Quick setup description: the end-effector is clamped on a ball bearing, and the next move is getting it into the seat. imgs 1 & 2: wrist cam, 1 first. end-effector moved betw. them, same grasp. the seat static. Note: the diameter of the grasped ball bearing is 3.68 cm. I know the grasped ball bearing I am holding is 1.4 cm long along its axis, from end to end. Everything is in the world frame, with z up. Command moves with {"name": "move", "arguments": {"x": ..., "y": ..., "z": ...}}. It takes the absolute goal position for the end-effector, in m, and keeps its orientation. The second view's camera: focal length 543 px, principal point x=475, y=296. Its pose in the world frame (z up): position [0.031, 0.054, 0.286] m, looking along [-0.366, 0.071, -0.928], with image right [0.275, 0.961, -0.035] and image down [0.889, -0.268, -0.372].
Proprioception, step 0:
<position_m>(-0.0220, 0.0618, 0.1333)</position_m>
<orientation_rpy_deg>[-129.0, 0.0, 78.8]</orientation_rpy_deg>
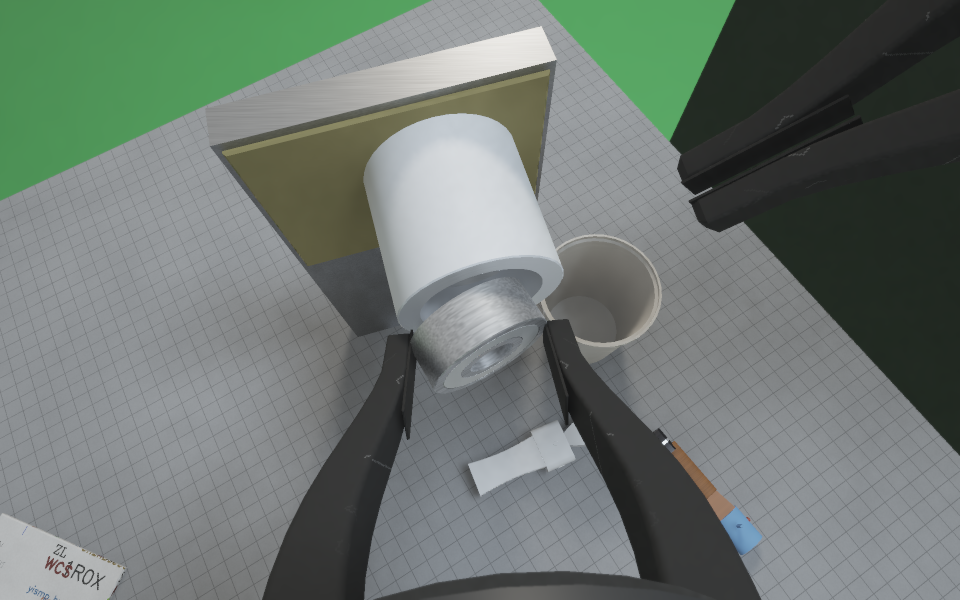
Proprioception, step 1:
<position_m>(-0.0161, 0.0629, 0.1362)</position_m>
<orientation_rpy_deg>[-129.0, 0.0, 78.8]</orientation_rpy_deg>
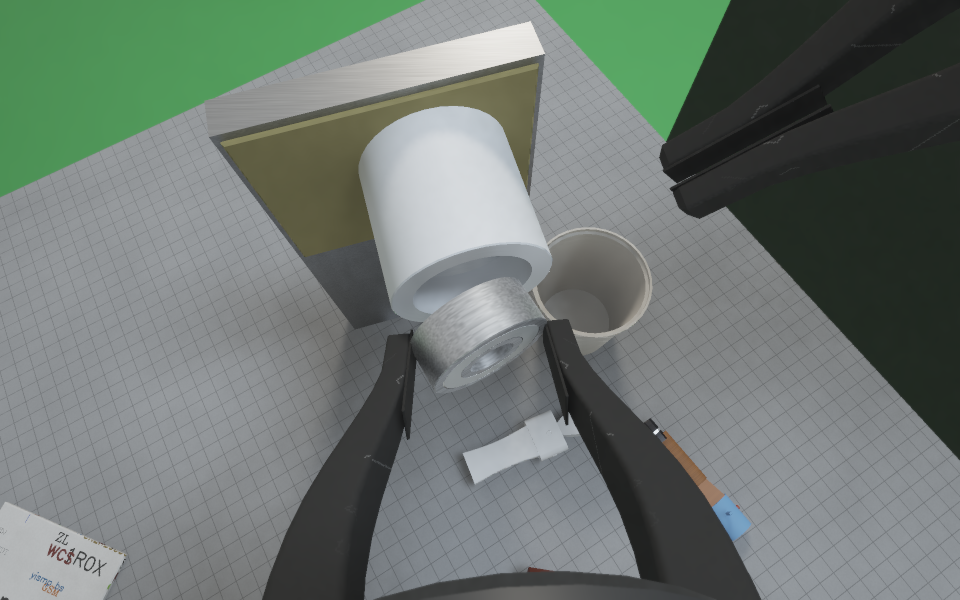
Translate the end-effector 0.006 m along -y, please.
{"name": "move", "arguments": {"x": -0.0161, "y": 0.0569, "z": 0.1362}}
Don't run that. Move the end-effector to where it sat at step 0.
{"name": "move", "arguments": {"x": -0.0220, "y": 0.0618, "z": 0.1333}}
